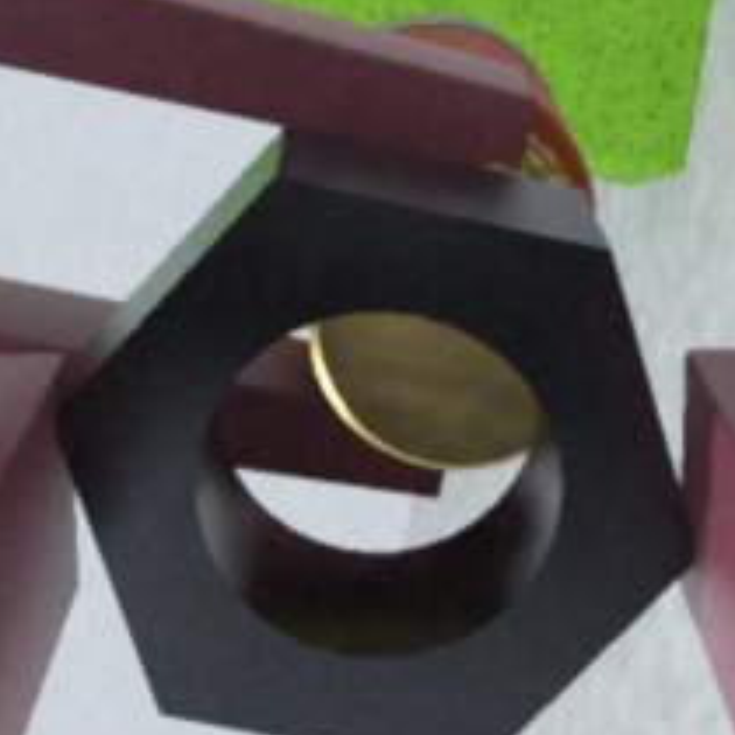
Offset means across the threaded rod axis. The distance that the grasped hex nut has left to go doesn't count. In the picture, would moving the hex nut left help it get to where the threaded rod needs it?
No

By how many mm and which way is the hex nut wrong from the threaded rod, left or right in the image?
6.8 mm left

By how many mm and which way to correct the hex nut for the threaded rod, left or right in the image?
6.8 mm right

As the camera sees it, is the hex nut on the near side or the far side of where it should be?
the far side
